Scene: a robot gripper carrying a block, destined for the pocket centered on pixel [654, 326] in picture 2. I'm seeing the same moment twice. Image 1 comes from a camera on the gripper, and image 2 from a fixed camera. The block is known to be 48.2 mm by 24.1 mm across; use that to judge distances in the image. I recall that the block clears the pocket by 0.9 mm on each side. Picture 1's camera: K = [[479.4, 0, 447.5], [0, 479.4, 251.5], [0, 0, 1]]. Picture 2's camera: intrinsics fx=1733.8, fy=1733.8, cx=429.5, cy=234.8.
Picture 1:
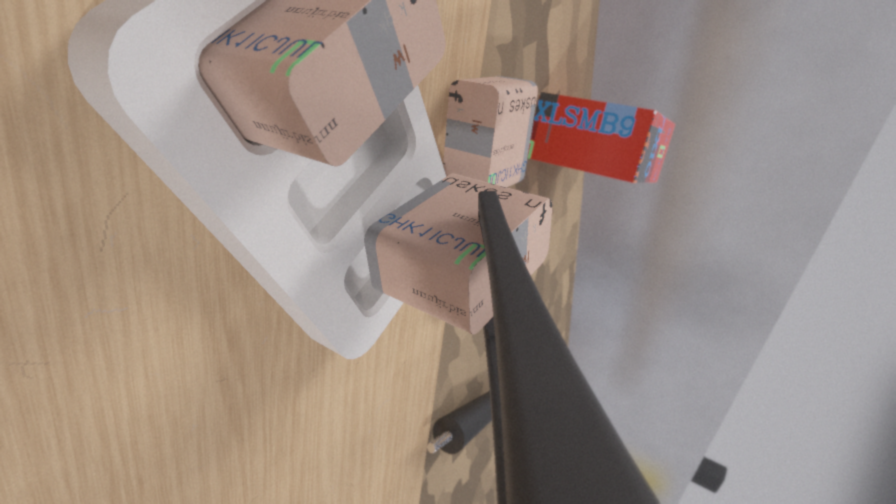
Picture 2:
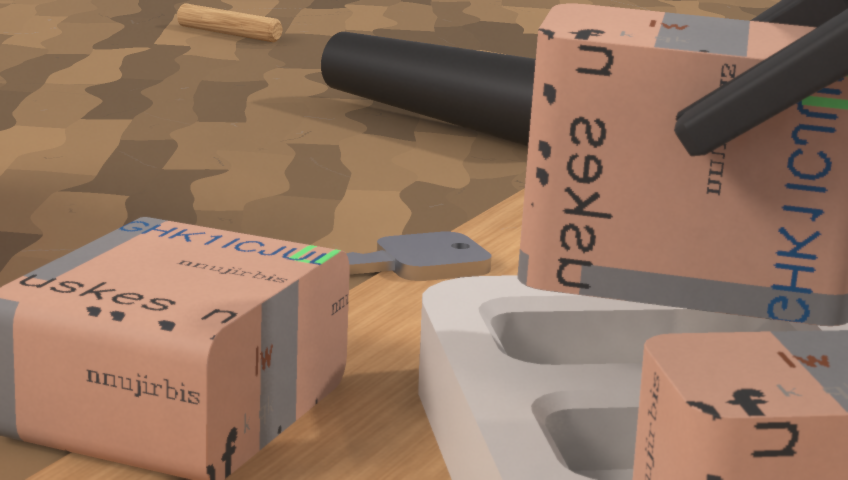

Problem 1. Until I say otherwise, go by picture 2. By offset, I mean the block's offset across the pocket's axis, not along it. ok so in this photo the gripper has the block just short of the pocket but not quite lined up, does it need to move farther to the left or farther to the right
farther to the left

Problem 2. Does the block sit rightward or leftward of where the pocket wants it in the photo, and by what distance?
Rightward, 4 mm

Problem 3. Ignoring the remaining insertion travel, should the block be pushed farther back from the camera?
Yes.

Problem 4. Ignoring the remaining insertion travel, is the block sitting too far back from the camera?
No.

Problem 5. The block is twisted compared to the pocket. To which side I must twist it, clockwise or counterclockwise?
Counterclockwise

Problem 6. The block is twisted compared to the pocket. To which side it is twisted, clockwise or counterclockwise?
Clockwise

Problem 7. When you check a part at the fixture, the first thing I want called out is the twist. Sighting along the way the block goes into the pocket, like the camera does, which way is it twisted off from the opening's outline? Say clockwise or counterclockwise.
clockwise

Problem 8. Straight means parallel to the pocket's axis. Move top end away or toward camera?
away

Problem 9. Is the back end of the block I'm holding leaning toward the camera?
Yes.

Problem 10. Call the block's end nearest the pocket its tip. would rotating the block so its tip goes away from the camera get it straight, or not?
no
